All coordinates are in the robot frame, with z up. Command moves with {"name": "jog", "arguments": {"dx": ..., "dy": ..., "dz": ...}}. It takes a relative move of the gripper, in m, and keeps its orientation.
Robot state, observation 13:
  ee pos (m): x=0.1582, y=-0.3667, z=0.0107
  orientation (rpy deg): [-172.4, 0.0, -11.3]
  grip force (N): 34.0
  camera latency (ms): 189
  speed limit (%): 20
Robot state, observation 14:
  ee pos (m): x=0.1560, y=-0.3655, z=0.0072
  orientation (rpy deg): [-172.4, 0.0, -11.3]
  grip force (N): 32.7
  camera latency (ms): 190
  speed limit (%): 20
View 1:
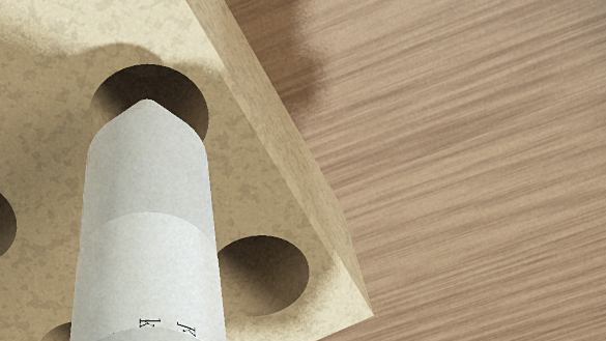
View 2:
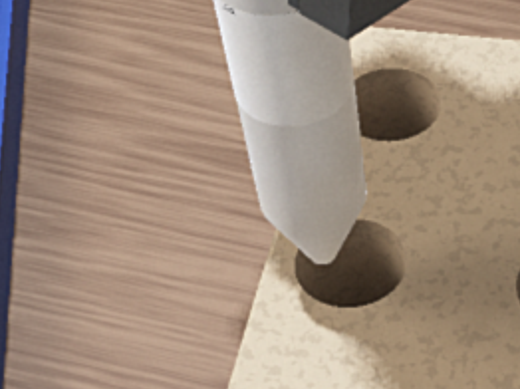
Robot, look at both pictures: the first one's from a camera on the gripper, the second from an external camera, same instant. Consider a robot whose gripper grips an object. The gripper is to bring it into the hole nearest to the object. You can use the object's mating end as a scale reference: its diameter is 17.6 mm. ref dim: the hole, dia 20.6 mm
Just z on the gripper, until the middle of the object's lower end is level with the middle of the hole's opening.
{"name": "jog", "arguments": {"dx": 0.0000, "dy": 0.0000, "dz": -0.0087}}
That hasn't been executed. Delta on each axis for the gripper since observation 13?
x=-0.0022, y=0.0012, z=-0.0035
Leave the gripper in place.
{"name": "jog", "arguments": {"dx": 0.0000, "dy": 0.0000, "dz": 0.0000}}
